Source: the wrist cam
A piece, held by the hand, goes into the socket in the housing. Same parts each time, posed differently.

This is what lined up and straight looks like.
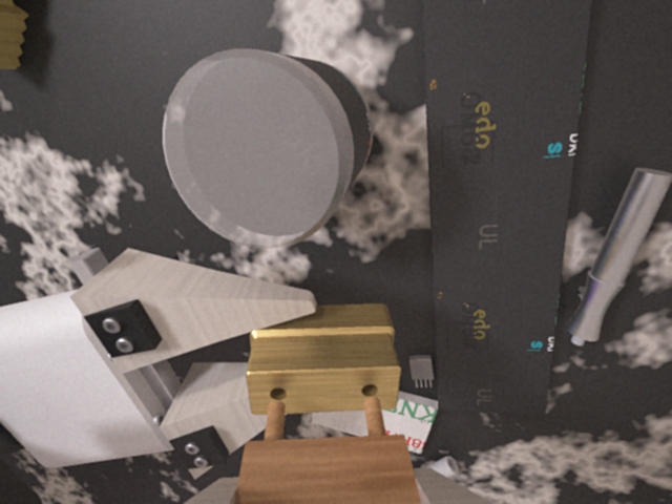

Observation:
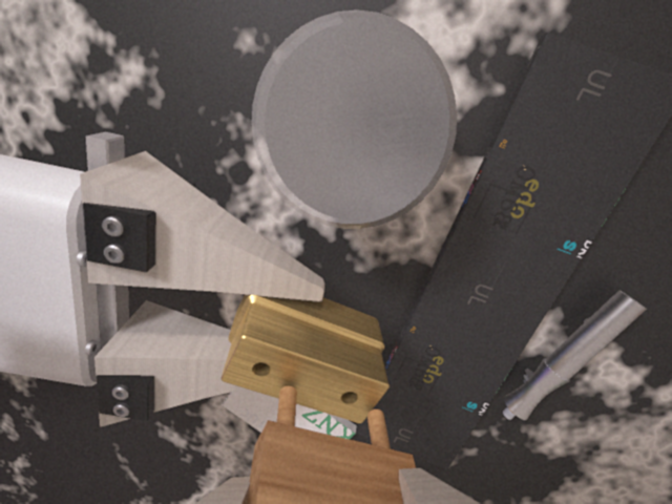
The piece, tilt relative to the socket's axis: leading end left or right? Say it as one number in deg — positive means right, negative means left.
0

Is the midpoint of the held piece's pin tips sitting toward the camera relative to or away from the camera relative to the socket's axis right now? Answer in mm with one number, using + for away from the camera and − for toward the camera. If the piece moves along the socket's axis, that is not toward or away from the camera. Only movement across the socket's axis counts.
7

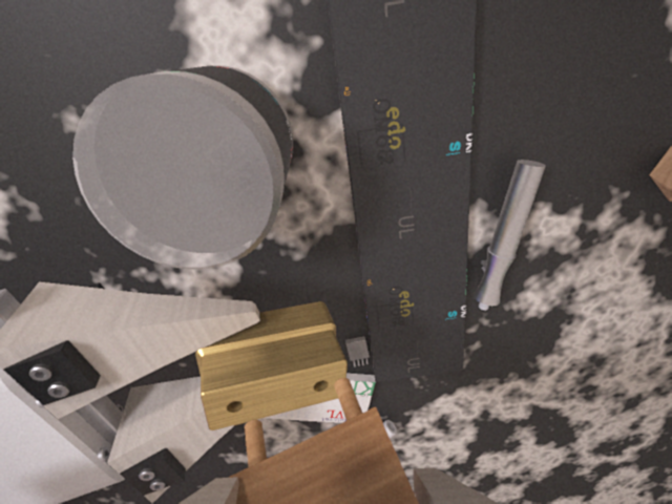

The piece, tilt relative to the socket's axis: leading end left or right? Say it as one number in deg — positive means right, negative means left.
1

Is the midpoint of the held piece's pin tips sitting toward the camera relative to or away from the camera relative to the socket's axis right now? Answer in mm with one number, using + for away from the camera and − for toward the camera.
-8
